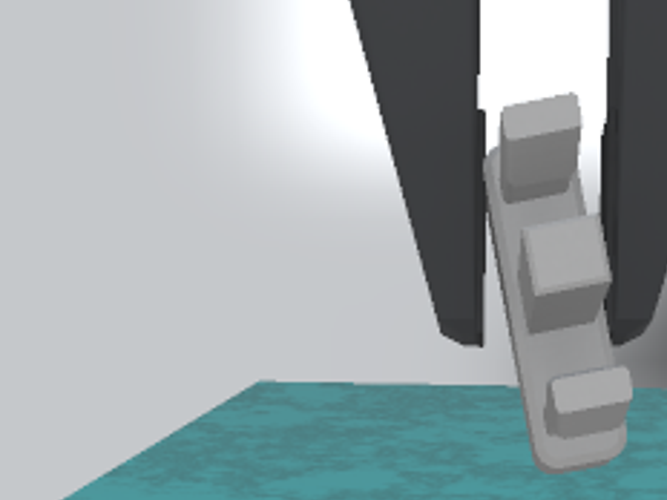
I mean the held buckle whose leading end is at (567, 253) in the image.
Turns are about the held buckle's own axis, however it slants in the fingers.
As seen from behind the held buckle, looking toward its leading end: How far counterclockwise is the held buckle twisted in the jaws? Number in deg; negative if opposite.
-11
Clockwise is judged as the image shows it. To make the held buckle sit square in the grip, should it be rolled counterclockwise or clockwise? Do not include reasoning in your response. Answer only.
clockwise
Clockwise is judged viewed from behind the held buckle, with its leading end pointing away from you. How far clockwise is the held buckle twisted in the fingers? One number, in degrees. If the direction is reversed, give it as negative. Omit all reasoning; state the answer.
11
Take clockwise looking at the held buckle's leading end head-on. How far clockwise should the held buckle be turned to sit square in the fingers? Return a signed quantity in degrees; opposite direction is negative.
11
